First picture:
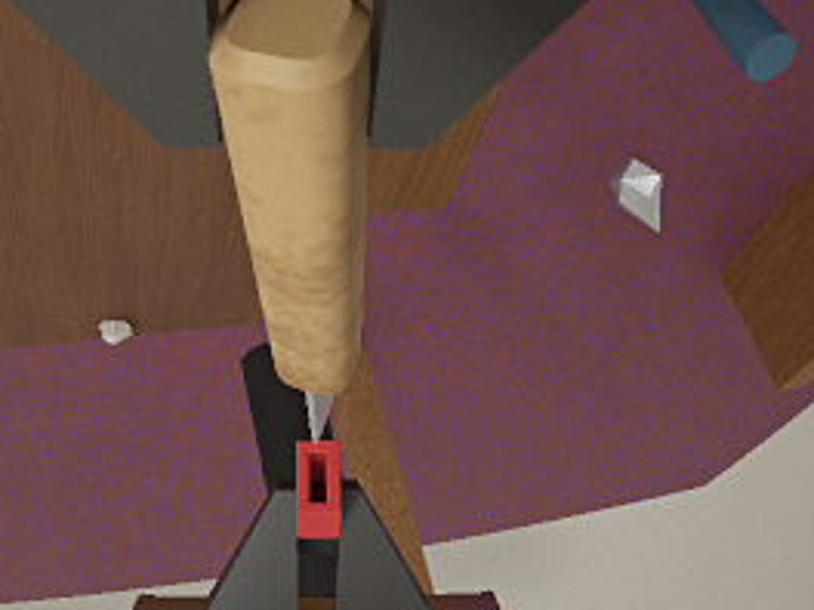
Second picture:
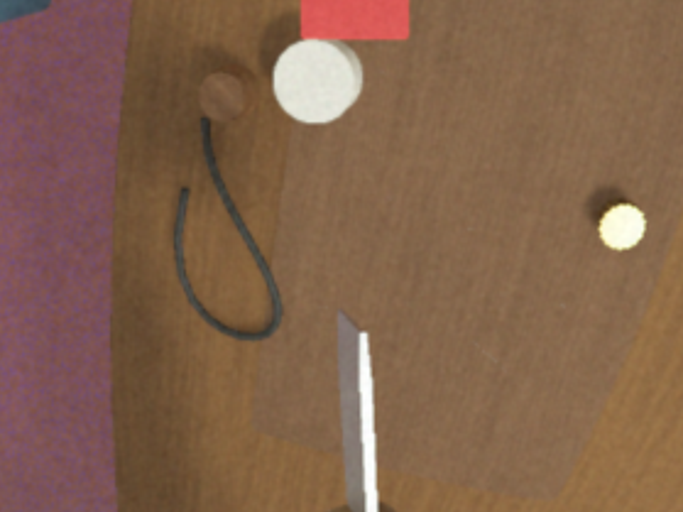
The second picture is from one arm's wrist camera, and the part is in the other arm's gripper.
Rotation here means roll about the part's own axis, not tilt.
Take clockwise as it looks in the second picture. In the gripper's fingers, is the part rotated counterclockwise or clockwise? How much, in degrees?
19° counterclockwise
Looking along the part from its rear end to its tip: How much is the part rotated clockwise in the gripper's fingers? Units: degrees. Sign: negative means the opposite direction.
19
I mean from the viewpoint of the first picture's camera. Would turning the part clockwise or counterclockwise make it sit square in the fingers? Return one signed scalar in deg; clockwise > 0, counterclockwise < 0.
-19
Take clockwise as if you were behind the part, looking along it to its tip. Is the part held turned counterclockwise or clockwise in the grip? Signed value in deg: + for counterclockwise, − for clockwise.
-19
